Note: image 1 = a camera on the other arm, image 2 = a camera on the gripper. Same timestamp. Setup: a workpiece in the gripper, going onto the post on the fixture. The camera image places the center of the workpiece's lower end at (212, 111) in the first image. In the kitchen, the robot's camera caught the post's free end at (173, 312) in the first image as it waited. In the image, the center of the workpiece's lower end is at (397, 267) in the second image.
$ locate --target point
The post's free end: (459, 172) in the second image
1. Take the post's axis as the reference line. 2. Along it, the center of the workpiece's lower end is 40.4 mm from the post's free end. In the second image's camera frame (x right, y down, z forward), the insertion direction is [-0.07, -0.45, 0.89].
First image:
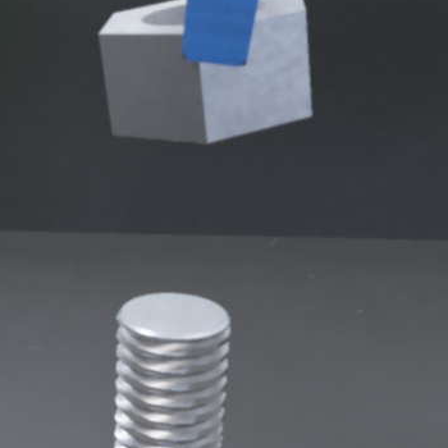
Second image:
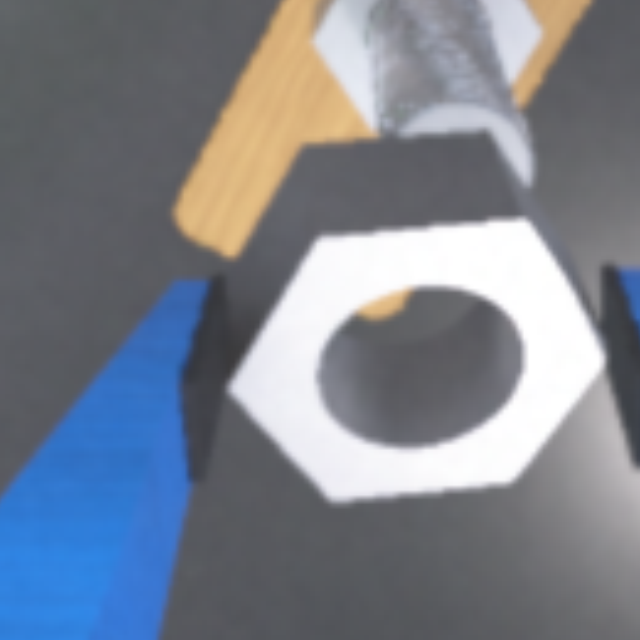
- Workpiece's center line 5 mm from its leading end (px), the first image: (209, 87)
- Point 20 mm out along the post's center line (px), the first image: (178, 221)
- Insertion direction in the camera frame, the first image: [-0.01, 0.95, 0.31]
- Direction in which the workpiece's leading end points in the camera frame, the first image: [0.15, 0.92, 0.36]
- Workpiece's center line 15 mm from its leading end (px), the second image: (415, 341)
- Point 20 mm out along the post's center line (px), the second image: (472, 229)
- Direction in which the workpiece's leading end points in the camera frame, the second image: [-0.16, -0.57, 0.81]
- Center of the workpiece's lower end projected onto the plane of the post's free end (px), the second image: (382, 143)
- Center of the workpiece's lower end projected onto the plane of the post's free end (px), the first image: (202, 294)
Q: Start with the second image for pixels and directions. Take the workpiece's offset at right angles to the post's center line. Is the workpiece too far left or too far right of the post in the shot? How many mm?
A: Left, 10.6 mm
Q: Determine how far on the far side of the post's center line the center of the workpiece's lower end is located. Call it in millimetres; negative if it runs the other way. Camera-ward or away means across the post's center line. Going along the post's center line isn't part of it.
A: -6.9
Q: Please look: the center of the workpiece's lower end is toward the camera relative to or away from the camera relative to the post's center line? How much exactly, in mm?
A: Toward, 6.9 mm
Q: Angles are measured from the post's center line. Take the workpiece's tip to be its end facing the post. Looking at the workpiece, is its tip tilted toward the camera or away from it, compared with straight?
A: toward
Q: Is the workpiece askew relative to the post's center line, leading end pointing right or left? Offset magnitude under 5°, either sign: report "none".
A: none
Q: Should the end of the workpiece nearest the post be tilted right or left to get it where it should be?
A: right
